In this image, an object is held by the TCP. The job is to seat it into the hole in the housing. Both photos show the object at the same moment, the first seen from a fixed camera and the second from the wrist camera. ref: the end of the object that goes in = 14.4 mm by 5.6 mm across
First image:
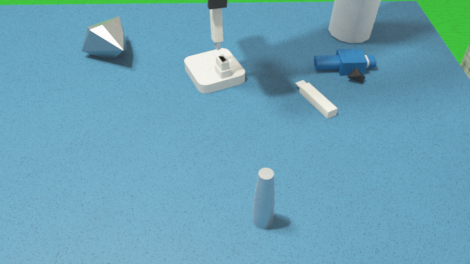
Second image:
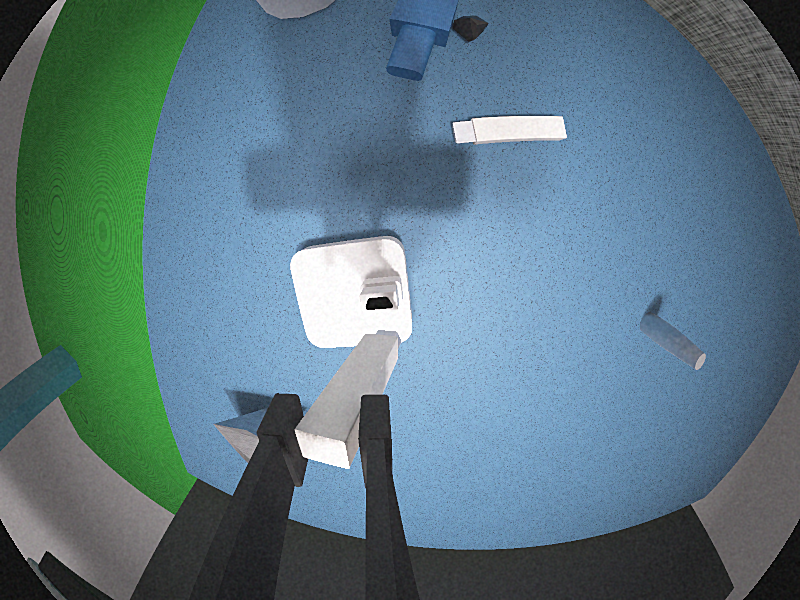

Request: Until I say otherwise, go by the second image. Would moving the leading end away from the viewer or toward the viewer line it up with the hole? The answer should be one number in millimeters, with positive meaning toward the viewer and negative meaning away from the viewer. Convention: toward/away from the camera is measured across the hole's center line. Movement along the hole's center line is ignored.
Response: 6.2

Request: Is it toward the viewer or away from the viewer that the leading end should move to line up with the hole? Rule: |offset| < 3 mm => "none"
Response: toward

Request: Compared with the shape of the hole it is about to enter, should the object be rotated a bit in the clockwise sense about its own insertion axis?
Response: No

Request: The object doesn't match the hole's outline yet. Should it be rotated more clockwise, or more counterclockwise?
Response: It should be rotated more counterclockwise.

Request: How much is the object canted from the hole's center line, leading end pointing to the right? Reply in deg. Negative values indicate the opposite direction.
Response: 9
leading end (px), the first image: (217, 48)
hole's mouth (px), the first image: (222, 58)
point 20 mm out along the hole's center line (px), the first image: (222, 46)
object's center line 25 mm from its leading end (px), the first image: (216, 30)
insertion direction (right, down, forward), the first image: [0.00, 0.72, 0.69]
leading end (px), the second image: (387, 335)
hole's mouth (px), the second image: (378, 303)
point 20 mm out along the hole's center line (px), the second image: (373, 317)
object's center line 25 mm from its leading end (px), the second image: (373, 360)
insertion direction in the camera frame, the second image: [0.05, -0.35, 0.94]
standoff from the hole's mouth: 22.8 mm
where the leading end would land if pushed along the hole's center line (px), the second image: (391, 316)
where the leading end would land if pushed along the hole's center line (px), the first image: (218, 62)

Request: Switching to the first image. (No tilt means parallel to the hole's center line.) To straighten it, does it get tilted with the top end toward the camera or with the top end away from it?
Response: Top toward

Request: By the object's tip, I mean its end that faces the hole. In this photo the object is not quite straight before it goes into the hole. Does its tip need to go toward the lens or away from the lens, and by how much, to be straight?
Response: Away from the lens, 9°
